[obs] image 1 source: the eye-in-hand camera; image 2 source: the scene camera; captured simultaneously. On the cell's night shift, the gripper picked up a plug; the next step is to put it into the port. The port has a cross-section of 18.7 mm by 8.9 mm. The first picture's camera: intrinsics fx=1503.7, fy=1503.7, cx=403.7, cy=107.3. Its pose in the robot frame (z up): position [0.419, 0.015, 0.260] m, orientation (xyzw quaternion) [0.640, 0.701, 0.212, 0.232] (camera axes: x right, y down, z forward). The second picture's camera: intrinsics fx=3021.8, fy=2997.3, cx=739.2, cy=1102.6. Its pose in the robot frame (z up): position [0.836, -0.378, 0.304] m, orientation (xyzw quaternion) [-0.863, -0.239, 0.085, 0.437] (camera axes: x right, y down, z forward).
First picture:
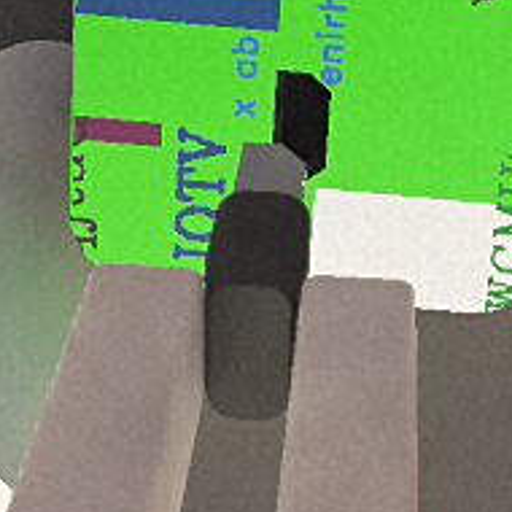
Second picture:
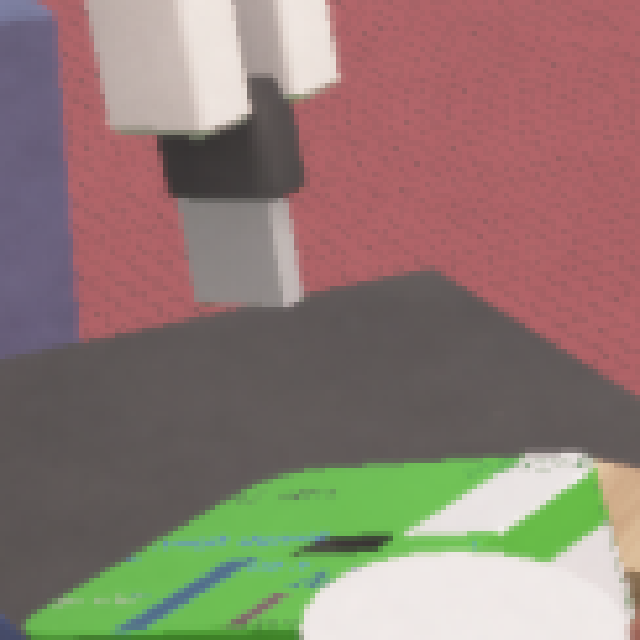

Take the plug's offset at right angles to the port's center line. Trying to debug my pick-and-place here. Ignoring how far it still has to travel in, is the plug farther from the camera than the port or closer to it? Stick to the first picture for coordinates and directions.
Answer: Closer
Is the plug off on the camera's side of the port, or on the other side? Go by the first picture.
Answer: the camera's side
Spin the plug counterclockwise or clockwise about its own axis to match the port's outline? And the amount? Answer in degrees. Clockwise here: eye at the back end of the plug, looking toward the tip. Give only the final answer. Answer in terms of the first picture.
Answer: Clockwise, 1 deg
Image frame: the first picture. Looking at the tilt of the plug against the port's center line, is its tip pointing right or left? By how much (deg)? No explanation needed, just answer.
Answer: Left, 4 deg
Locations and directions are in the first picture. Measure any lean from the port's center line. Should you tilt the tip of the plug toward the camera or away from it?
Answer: away
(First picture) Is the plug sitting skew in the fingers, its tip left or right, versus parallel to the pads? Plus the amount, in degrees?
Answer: 0 deg
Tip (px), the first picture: (273, 203)
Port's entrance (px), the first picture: (300, 128)
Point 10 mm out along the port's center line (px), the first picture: (294, 148)
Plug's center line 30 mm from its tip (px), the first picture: (252, 331)
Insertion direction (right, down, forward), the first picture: [0.03, -0.30, 0.95]
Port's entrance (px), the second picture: (346, 544)
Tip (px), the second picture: (255, 299)
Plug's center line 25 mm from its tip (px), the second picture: (228, 142)
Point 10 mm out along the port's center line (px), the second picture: (329, 487)
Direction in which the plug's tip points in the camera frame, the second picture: [0.09, 0.86, 0.49]
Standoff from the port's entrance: 42 mm
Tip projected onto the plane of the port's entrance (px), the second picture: (330, 544)
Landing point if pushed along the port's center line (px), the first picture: (302, 106)
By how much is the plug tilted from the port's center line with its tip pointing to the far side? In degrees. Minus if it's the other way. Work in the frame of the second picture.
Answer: 3
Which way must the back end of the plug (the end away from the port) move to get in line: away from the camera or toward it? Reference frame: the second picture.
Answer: Away from the camera
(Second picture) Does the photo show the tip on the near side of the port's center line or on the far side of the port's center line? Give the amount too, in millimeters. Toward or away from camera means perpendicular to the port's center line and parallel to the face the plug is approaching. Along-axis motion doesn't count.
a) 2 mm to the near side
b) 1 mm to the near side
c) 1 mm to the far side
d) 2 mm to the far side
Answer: d
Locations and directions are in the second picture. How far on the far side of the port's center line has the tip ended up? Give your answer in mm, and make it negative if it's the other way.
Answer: 2
